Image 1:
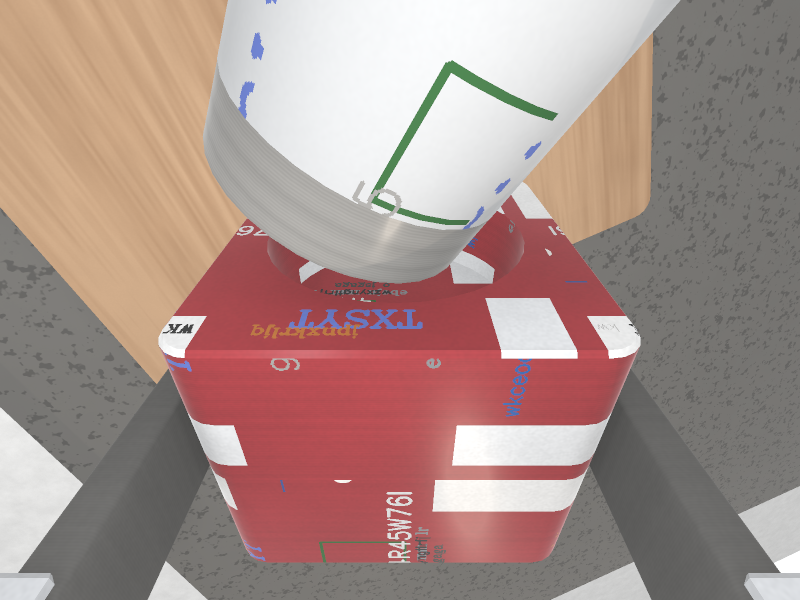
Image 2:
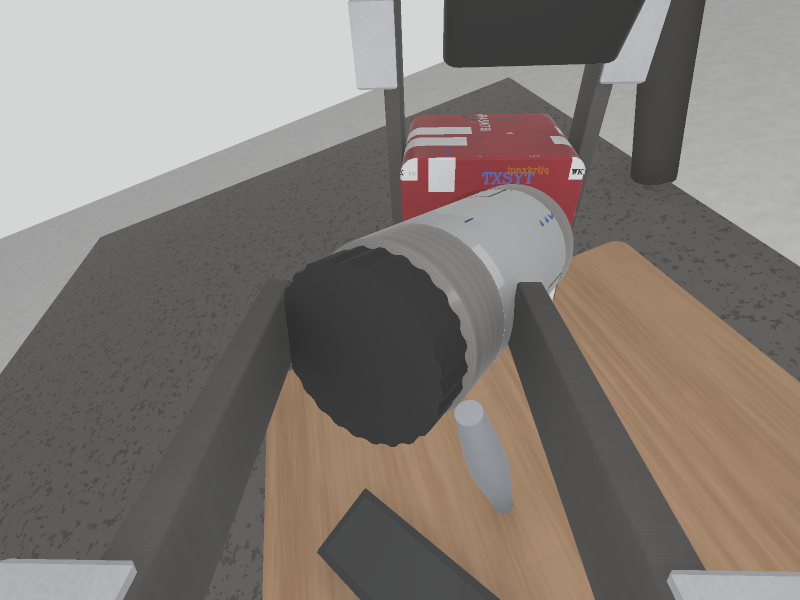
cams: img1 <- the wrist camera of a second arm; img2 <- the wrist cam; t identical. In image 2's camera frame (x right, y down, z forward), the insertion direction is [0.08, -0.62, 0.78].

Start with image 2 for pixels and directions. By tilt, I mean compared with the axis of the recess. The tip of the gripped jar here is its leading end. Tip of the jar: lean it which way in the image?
Left
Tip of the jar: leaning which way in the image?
Right
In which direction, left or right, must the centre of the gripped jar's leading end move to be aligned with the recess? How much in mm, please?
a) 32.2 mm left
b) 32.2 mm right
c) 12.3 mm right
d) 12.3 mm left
d
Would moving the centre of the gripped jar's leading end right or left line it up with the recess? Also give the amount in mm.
Left, 12.3 mm
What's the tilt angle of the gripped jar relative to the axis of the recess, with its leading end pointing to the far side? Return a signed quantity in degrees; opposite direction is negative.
22
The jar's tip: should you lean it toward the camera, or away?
toward
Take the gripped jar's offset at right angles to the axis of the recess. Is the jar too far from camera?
No
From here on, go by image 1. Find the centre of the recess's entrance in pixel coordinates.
(396, 231)
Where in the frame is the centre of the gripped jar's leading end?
(345, 185)
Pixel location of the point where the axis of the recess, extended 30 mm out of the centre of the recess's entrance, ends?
(395, 91)
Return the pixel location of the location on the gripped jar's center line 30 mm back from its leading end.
(423, 30)
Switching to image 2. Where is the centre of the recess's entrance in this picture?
(485, 245)
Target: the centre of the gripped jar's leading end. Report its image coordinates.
(513, 243)
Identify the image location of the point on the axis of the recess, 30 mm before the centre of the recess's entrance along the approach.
(491, 282)
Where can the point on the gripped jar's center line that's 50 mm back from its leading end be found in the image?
(463, 278)
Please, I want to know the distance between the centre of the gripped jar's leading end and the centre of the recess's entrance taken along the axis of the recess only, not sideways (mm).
14.9 mm
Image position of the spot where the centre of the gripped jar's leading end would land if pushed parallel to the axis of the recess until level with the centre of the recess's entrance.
(508, 226)
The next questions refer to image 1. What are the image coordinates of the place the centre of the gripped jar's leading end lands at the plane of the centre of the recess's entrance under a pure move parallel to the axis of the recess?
(350, 252)
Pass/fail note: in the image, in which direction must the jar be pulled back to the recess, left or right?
Right
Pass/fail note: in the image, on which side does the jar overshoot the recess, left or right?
Left
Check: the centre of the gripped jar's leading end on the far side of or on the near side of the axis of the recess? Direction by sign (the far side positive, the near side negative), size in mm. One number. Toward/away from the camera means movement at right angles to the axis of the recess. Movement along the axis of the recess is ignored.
-9.9
